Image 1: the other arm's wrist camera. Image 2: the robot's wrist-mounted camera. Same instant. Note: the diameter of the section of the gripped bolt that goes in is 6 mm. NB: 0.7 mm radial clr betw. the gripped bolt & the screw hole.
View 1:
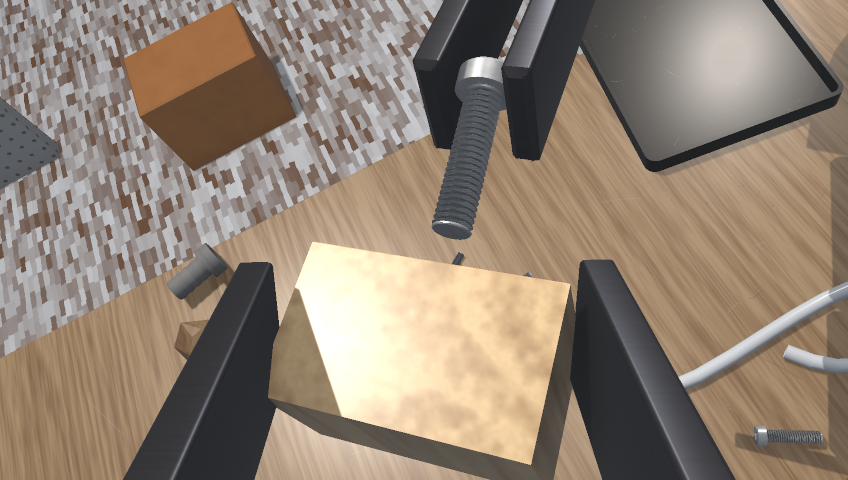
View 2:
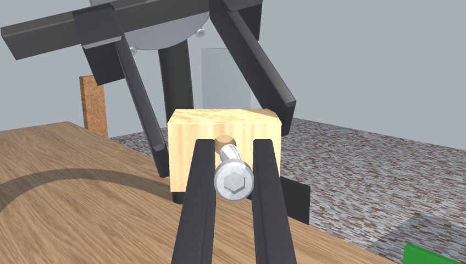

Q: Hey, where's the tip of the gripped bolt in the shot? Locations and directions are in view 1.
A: (450, 231)
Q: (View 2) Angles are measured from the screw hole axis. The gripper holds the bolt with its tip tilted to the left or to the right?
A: The tip is tilted to the left.
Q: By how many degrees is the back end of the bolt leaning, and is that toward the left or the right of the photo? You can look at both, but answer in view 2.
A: 2°, toward the right.
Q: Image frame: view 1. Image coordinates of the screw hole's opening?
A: (445, 283)
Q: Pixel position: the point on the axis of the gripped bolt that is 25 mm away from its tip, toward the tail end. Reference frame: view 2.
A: (233, 180)
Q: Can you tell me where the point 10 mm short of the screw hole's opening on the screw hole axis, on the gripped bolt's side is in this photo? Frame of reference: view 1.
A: (464, 220)
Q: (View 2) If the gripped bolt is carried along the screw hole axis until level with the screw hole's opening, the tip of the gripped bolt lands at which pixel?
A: (229, 145)
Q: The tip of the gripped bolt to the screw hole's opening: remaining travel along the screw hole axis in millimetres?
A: 7.8 mm
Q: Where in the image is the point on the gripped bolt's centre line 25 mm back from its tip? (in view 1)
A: (487, 84)
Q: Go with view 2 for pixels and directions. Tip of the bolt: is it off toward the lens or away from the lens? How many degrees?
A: Away from the lens, 4°
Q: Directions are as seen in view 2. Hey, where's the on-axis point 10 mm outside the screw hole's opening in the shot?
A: (224, 156)
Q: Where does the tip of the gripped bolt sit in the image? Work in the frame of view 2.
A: (229, 153)
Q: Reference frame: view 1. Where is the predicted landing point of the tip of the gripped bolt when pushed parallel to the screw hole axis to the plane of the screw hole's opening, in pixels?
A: (435, 281)
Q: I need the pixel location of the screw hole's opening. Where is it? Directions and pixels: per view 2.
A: (224, 146)
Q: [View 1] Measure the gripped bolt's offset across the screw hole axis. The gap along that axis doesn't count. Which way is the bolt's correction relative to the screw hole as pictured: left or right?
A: Right
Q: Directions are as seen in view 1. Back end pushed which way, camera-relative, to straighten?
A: Away from the camera.
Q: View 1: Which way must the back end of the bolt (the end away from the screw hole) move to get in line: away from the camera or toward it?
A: Away from the camera
